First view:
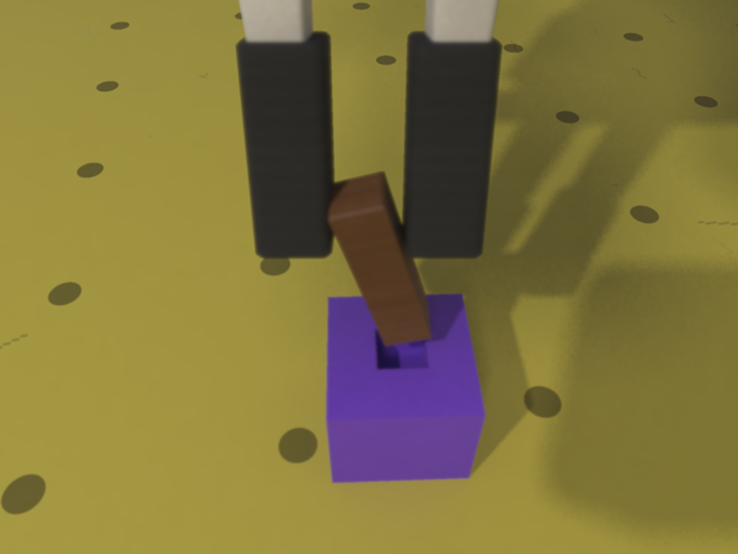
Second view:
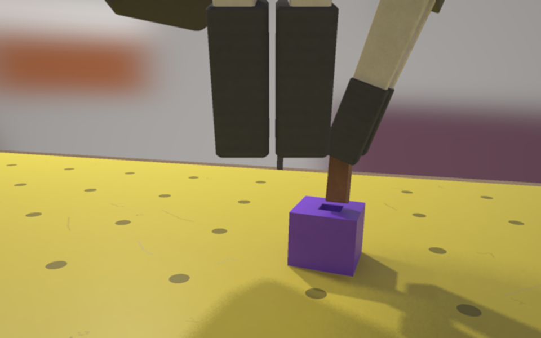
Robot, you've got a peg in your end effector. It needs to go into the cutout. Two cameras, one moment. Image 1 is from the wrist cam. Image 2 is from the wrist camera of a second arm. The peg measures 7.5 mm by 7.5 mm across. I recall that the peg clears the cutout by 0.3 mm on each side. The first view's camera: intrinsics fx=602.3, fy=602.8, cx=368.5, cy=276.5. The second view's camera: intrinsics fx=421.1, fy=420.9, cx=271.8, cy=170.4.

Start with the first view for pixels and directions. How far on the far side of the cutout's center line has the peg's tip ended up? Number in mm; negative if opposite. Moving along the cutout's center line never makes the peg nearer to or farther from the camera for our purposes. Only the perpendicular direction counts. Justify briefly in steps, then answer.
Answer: The first view: tip at x=407, y=325, cutout at x=401, y=347
The second view: tip at x=337, y=202, cutout at x=331, y=207
Let g be the gap along the axis, d the offset away from the first view's camera, and s the offset to the right in the first view
s ≈ 0.7 mm
In the first view it looks 3.6 mm out along the axis: 0.61 g + 0.8 d = 3.6
In the second view it looks 2.0 mm out along the axis: 0.96 g - 0.09 d - 0.28 s = 2.0
Solving: g = 2.5 mm, d = 2.6 mm
=> 2.6

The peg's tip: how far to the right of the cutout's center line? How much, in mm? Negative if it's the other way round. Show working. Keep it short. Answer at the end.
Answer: Tip at x=407, y=325, cutout at x=401, y=347
Gap along the axis ≈ 2.6 mm
Pushed straight in, it lands at x=407, y=335
Its miss has a component of 4.5 px to the right
Scale that way ≈ 6.07 px/mm
Offset = 4.5 / 6.07 = 0.7 mm
=> 0.7

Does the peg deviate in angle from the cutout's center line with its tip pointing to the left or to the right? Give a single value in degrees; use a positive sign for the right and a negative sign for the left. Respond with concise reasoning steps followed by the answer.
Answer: Tip at x=407, y=325
20 mm back along its center line: x=374, y=241
If it were straight, that would be at x=414, y=234
The difference has a component of 39.1 px to the left
At about 7.17 px/mm, that's 39.1 / 7.17 = 5.5 mm
Its tail end leans asin(5.5 / 20) = 16° that way, so its tip points to the right
=> 16

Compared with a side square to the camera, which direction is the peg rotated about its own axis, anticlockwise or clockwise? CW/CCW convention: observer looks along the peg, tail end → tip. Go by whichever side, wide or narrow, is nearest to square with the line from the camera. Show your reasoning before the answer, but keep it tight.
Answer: Across its tip, its midline runs from x=388, y=328 to x=427, y=321
Square to the camera, that would run from x=388, y=332 to x=426, y=317
So it's rolled about 14° clockwise
=> Clockwise

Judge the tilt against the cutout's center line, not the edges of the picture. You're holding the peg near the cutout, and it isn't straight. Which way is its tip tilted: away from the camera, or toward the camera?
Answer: away
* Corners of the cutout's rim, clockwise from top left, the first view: x=375, y=328, x=424, y=326, x=429, y=367, x=377, y=368
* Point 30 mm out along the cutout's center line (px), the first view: x=410, y=204
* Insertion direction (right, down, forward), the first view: [0.00, 0.69, 0.72]
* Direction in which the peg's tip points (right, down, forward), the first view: [0.28, 0.64, 0.71]
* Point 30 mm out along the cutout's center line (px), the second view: x=335, y=128
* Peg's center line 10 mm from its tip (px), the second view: x=339, y=175
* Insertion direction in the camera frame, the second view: [-0.03, 0.98, 0.22]
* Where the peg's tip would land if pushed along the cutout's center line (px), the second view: x=336, y=209

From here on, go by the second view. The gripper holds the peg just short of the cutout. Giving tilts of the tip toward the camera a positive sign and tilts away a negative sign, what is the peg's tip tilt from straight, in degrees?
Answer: +16°

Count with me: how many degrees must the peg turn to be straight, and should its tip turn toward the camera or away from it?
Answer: 16 degrees, away from the camera.

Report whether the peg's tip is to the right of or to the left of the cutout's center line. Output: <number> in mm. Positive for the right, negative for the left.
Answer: 2.2

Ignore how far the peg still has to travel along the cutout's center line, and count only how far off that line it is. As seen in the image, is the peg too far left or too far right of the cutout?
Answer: Too far right

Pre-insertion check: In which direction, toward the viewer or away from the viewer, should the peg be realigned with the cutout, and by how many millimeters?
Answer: Away from the viewer, 1.5 mm
